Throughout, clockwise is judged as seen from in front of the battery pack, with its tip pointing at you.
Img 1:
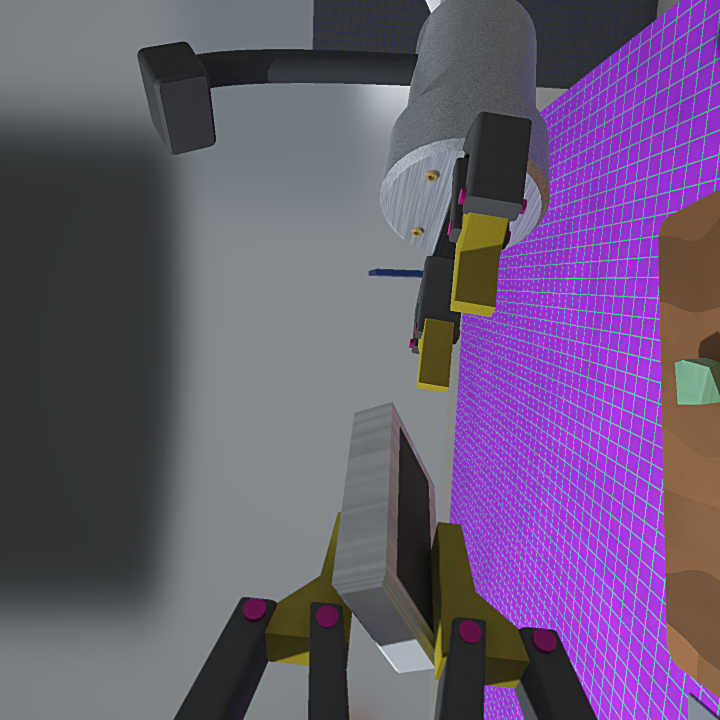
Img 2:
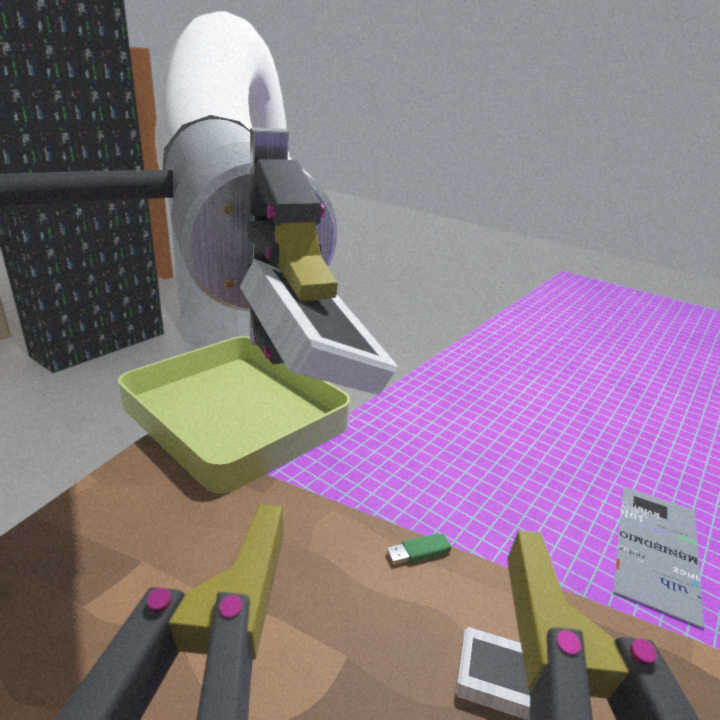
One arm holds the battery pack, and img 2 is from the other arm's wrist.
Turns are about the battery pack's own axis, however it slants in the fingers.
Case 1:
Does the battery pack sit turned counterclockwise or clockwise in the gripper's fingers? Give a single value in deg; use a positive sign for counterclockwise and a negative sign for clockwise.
-27
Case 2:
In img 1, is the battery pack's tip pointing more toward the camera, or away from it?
away
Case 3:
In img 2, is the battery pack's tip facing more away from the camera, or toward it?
toward
